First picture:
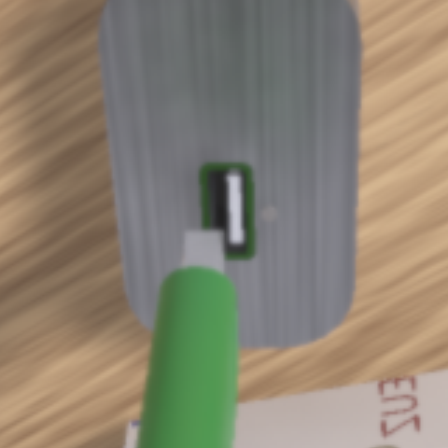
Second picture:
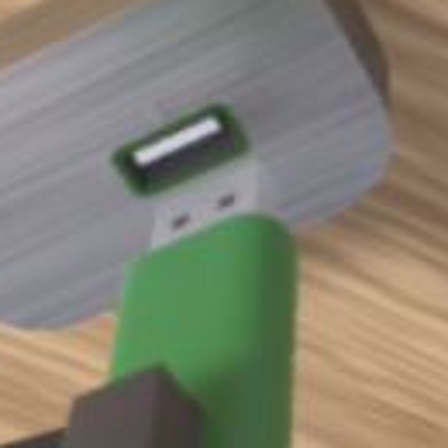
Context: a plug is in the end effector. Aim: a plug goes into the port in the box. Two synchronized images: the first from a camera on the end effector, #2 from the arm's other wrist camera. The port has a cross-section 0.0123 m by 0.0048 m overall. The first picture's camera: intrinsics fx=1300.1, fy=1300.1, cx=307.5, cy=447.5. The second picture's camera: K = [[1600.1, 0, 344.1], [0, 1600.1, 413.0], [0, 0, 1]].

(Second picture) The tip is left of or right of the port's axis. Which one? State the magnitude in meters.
Right, 0.0045 m

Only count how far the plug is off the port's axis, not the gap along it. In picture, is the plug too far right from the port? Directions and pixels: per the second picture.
Yes
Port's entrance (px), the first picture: [228, 212]
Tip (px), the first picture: [206, 270]
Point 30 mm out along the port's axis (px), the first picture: [215, 354]
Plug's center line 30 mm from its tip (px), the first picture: [189, 425]
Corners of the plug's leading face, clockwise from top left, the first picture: [185, 229], [222, 229], [226, 310], [191, 310]
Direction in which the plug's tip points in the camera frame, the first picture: [0.00, -0.66, 0.75]
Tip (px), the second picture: [218, 197]
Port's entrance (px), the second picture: [180, 151]
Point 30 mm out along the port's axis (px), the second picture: [154, 327]
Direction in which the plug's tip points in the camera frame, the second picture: [0.00, -0.66, 0.75]
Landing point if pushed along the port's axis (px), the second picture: [222, 156]
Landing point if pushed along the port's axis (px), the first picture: [209, 237]
